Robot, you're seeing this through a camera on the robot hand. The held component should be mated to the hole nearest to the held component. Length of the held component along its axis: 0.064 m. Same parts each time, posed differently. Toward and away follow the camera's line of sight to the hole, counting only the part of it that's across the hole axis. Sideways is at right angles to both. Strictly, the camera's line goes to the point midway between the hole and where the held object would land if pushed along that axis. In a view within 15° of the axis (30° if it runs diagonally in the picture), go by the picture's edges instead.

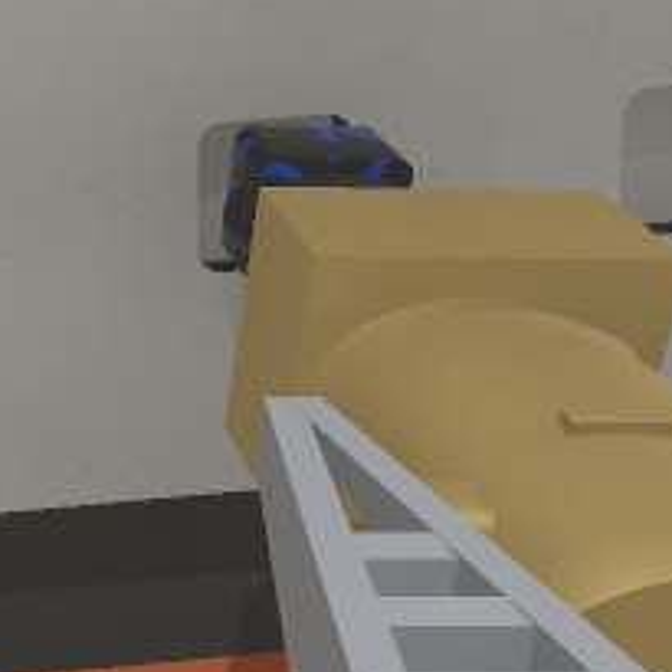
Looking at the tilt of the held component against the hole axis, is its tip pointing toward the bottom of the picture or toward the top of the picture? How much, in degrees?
Up, 10 degrees

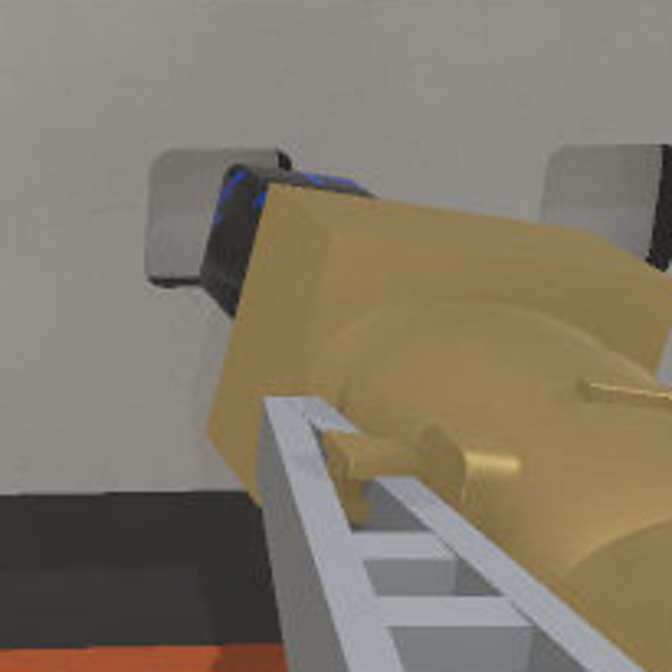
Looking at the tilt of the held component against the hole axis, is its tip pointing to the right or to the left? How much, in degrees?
Right, 2 degrees
